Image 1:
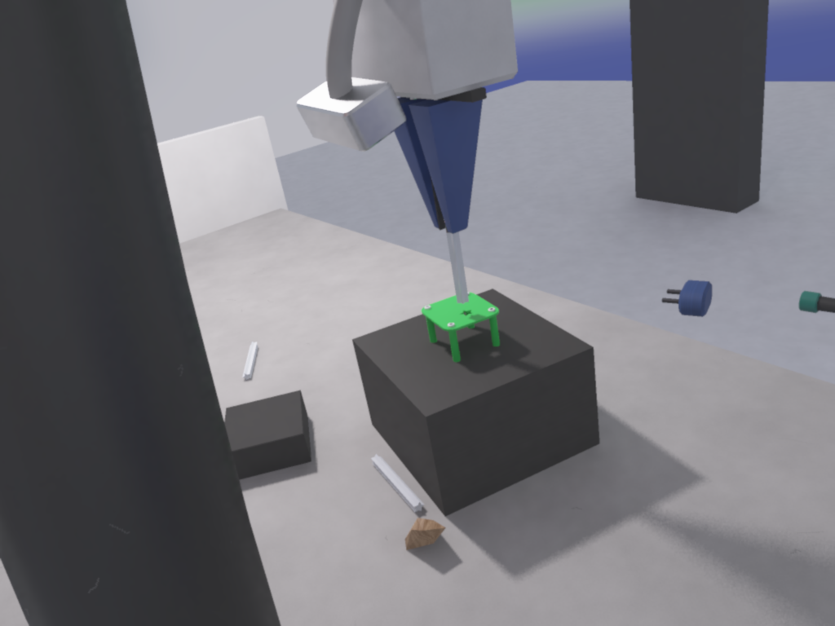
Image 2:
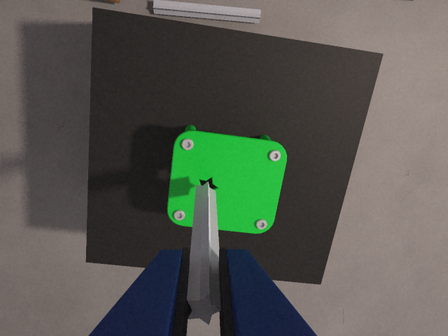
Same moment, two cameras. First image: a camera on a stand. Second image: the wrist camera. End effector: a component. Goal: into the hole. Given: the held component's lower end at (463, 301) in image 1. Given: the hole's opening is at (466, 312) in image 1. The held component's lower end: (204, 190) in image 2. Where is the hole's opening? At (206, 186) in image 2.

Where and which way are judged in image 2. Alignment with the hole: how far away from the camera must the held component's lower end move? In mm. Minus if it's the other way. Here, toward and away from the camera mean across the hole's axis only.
2.0
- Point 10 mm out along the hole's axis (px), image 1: (464, 299)
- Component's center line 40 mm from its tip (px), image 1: (454, 246)
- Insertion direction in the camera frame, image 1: [0.16, 0.89, 0.43]
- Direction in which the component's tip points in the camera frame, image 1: [0.16, 0.89, 0.43]
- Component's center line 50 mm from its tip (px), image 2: (203, 265)
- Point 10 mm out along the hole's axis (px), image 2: (207, 196)
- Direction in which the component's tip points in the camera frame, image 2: [-0.05, -0.31, 0.95]
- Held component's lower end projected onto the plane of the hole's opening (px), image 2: (204, 182)
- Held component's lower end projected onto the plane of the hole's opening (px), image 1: (465, 314)
